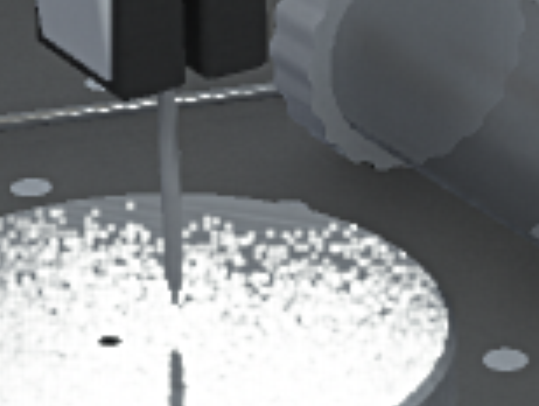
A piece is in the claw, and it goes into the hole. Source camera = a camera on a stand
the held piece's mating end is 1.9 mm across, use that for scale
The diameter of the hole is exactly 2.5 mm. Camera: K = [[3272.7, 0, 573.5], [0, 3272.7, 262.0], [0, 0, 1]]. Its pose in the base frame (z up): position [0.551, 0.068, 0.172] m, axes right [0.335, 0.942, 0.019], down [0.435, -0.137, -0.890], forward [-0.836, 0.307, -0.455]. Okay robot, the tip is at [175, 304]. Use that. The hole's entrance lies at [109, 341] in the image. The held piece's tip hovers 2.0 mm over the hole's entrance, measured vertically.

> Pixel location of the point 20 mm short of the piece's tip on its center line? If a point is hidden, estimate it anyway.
[167, 119]
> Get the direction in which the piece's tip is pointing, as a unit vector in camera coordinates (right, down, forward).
[-0.02, 0.89, 0.46]
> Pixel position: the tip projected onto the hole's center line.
[108, 322]
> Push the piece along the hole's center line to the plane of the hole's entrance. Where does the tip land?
[176, 322]
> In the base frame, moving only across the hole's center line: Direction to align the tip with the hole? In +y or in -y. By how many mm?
-y, 7 mm
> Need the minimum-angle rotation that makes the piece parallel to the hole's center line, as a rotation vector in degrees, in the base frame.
[0, 0, 0]
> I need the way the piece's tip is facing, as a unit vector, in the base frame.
[0.00, 0.00, -1.00]
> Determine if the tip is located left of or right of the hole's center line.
right
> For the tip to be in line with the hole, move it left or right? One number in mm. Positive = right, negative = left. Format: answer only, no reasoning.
-7
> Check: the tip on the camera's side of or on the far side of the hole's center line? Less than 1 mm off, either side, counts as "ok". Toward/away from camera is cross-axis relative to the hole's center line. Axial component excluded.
far side
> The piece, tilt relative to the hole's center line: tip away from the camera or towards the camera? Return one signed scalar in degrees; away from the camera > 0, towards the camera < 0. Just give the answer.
0
